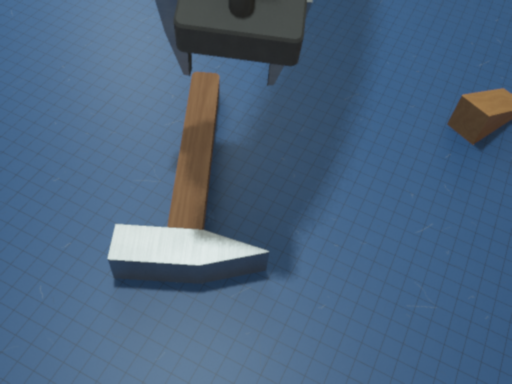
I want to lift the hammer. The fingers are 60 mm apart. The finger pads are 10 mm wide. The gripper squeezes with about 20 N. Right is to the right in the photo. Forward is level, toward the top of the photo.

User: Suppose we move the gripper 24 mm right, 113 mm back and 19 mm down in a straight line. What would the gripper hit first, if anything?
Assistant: Nothing
